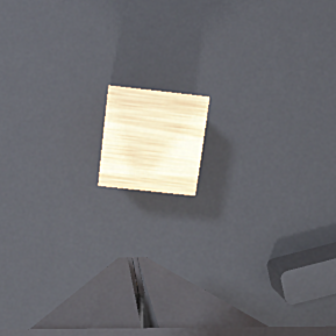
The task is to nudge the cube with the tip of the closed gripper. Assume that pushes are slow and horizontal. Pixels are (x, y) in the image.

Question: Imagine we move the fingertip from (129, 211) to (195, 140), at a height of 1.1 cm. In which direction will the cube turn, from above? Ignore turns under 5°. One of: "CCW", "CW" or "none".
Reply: CCW
